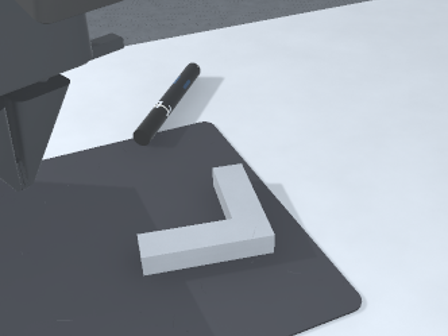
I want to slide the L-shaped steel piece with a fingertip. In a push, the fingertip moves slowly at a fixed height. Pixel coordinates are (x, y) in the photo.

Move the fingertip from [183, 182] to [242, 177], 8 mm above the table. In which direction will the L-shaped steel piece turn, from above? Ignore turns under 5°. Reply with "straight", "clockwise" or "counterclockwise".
clockwise
